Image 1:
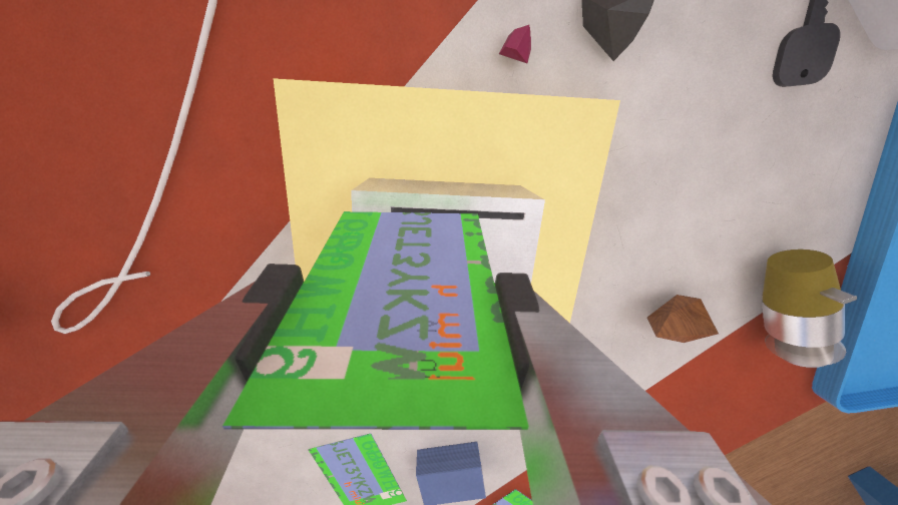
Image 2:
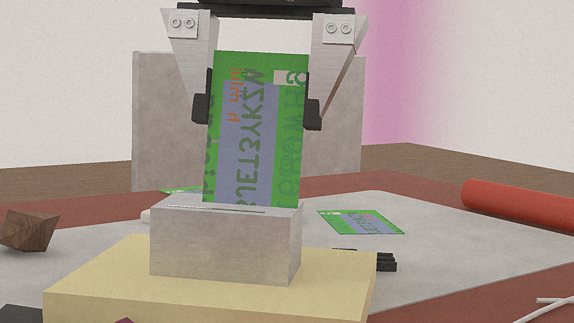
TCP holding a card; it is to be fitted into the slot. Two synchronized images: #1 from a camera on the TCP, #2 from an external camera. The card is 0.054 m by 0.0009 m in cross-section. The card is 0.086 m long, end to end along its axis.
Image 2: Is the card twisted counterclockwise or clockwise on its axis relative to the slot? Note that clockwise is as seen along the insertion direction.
counterclockwise
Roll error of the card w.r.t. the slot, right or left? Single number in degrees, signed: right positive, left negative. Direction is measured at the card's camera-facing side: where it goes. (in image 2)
+2
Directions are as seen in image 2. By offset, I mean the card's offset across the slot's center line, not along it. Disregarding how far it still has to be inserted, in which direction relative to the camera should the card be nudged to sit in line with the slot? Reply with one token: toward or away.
away
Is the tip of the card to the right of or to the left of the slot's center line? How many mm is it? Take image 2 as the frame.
18.8 mm right
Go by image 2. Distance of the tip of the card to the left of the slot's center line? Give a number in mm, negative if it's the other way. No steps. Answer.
-18.8
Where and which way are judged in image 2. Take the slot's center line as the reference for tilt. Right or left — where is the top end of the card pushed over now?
It is pushed over to the right.
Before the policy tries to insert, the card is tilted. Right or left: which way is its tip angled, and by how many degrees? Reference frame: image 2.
Left, 3 degrees
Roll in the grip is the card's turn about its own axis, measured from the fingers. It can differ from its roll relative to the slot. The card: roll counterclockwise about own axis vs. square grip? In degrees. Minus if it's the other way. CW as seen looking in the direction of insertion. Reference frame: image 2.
+2
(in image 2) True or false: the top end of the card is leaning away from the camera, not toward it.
True
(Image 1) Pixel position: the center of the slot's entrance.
(458,213)
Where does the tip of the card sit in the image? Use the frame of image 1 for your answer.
(411,213)
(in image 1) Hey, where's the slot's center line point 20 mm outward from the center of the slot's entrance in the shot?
(462,227)
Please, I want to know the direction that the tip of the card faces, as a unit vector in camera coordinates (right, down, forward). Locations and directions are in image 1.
[-0.01, -0.55, 0.84]
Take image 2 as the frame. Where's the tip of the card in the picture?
(249,205)
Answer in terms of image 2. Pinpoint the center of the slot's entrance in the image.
(215,209)
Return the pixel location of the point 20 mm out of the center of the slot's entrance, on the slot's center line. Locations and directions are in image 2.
(216,173)
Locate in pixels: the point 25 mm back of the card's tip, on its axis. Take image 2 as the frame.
(252,160)
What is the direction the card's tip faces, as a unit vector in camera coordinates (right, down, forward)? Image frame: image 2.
[-0.07, 1.00, -0.06]
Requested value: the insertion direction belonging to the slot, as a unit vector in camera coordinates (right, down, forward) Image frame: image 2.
[-0.04, 0.99, 0.15]
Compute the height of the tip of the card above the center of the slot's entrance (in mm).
3.6
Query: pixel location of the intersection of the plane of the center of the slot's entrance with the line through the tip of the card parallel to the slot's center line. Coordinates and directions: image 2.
(249,211)
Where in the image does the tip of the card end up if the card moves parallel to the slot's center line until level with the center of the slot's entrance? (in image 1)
(411,211)
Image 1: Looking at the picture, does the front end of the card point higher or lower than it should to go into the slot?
higher
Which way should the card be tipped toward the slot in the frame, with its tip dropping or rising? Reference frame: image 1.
dropping
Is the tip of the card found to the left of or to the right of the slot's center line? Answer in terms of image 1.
left
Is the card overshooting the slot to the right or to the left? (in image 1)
left
